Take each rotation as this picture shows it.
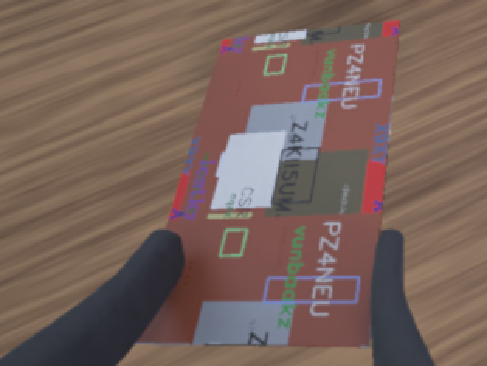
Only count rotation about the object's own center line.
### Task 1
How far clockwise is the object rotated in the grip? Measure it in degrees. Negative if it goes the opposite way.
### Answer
-12

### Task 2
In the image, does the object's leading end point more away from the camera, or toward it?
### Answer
away

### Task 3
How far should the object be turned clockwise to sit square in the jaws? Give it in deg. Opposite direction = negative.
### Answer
+12
